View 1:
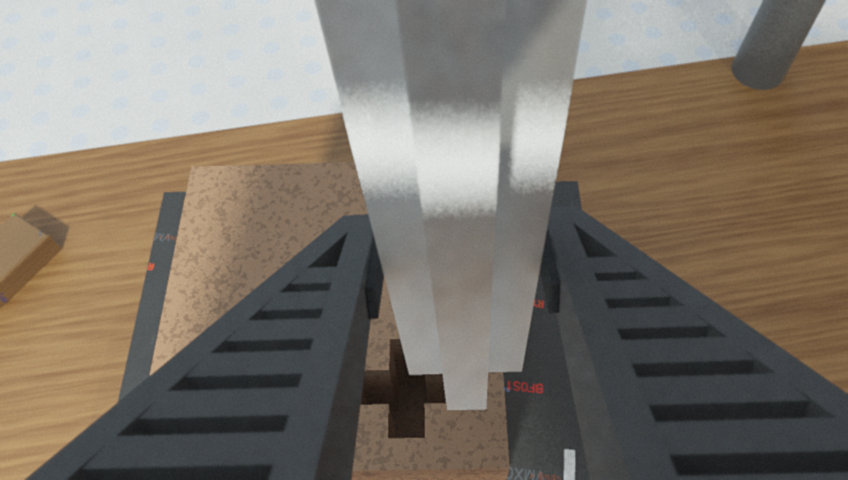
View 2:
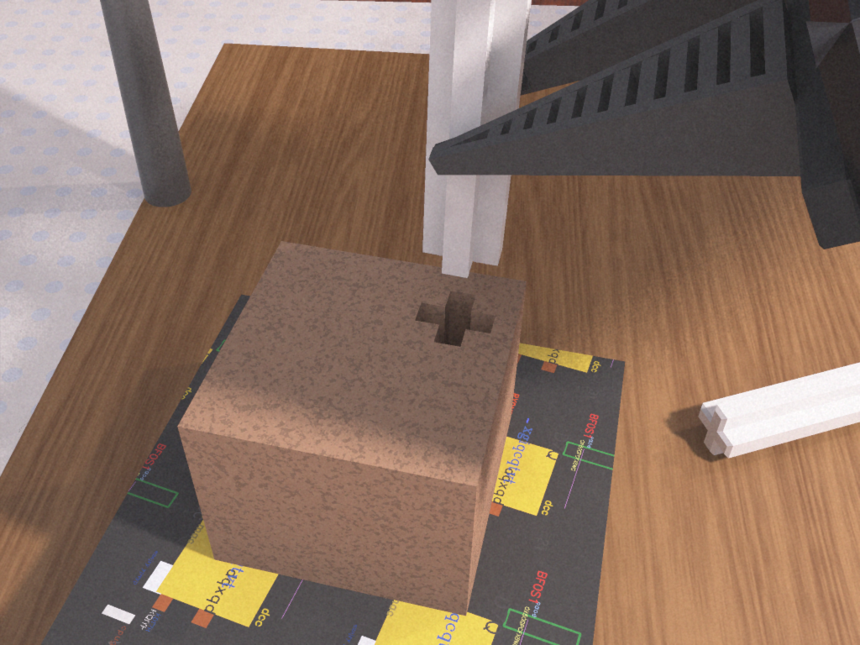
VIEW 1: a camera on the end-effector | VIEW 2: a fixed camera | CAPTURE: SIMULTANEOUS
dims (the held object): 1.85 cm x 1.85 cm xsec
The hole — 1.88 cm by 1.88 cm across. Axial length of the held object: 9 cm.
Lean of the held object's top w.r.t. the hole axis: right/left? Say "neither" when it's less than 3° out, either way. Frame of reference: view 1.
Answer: neither

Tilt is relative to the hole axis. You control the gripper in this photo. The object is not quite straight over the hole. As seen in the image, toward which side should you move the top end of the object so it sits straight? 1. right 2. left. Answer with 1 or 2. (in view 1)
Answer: 1

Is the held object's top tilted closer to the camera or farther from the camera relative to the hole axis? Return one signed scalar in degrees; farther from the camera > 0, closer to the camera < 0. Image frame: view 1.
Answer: -1
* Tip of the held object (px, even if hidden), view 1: [464, 357]
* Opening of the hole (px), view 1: [406, 386]
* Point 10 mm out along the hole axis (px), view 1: [403, 367]
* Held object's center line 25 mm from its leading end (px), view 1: [462, 295]
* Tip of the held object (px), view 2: [462, 254]
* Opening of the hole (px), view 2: [455, 317]
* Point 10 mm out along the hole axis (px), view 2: [456, 287]
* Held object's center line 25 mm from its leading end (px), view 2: [468, 170]
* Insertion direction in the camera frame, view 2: [-0.01, 0.72, 0.70]
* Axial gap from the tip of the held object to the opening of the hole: 11.5 mm
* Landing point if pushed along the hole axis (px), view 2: [460, 289]
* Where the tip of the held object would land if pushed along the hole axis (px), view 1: [463, 380]

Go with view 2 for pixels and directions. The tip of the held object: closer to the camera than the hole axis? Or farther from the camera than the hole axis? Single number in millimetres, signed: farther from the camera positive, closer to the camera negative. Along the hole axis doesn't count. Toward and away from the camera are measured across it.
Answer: 10.5

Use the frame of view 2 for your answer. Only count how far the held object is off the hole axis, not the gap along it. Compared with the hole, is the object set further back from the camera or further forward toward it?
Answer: Further back

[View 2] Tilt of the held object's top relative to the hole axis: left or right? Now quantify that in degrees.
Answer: 1° right
